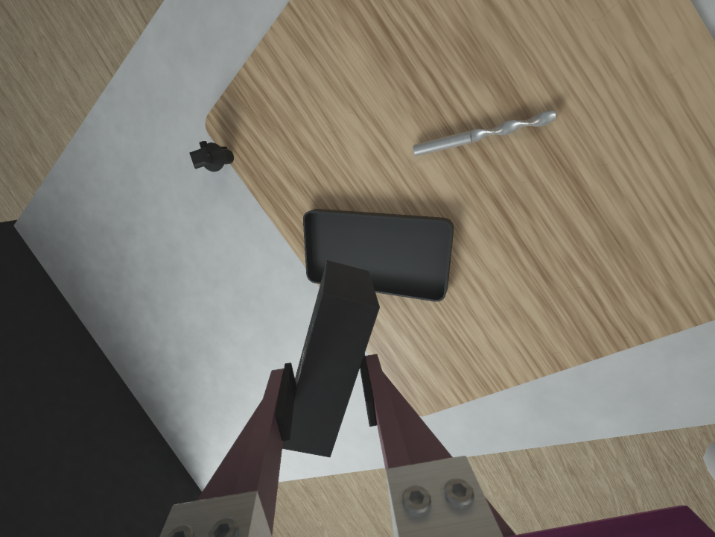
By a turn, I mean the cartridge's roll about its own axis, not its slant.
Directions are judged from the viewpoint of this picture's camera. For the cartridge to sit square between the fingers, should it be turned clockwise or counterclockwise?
Counterclockwise
